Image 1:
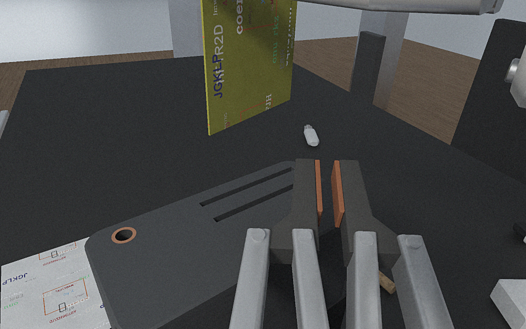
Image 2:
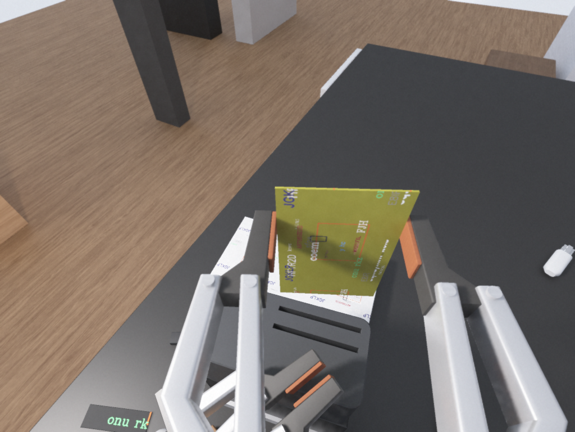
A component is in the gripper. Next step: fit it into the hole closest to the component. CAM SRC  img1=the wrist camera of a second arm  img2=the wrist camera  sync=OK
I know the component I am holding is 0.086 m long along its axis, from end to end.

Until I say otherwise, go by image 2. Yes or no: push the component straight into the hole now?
No. Roll the component 14 degrees clockwise, as seen from its top. Shift the component 1 mm to the left. Then push it straight in.
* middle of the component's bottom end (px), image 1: (253, 115)
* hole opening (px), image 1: (251, 184)
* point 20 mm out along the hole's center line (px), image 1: (251, 149)
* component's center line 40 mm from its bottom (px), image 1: (255, 19)
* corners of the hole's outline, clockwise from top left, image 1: (199, 202), (291, 166), (295, 169), (202, 206)
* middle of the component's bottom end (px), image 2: (326, 293)
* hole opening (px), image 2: (319, 319)
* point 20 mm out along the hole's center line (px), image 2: (321, 306)
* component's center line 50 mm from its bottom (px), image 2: (335, 244)
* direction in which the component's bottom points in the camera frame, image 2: [0.02, 0.64, 0.77]
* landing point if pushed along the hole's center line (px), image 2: (321, 319)
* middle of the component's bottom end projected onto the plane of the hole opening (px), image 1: (252, 183)

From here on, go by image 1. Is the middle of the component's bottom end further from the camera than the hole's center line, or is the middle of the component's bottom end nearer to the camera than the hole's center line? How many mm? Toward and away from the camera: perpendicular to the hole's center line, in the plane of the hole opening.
further, 1 mm

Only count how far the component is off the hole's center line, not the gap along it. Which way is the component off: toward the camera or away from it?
Away from the camera, 1 mm.
